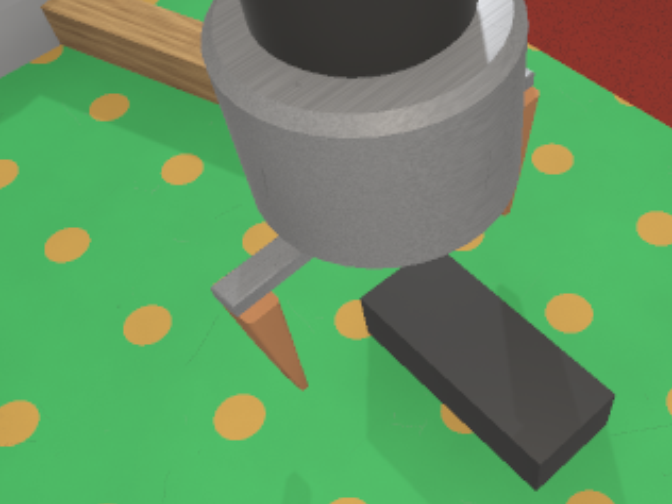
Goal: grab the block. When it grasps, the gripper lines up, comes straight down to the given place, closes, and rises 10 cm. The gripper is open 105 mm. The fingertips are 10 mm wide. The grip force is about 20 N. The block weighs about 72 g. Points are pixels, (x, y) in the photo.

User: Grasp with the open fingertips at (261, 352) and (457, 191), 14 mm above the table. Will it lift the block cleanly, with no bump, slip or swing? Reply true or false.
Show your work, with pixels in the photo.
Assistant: Way in: clear.
Between the pads: nothing. They close 10 mm to the side of it.
Answer: false
